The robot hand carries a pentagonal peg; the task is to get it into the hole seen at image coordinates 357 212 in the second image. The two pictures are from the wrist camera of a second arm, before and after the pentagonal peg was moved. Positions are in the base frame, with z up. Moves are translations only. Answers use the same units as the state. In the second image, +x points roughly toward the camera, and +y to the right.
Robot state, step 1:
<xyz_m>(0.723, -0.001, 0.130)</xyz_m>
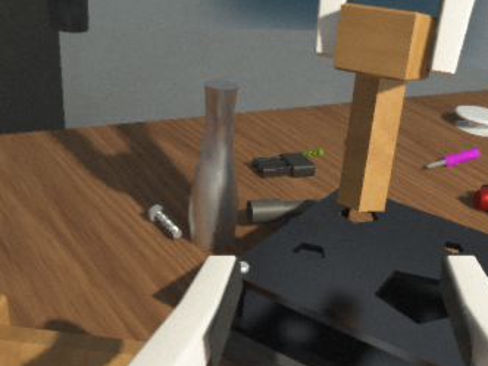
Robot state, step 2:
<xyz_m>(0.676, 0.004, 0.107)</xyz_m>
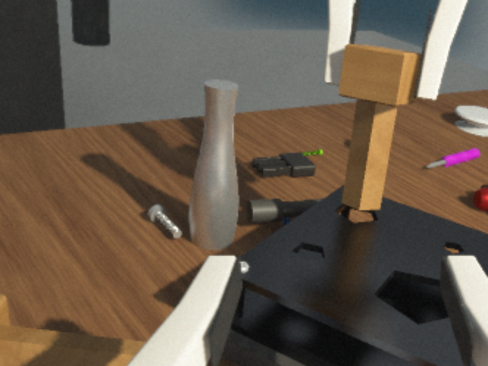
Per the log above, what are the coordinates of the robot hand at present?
(0.676, 0.004, 0.107)
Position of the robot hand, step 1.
(0.723, -0.001, 0.130)
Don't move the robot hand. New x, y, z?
(0.676, 0.004, 0.107)
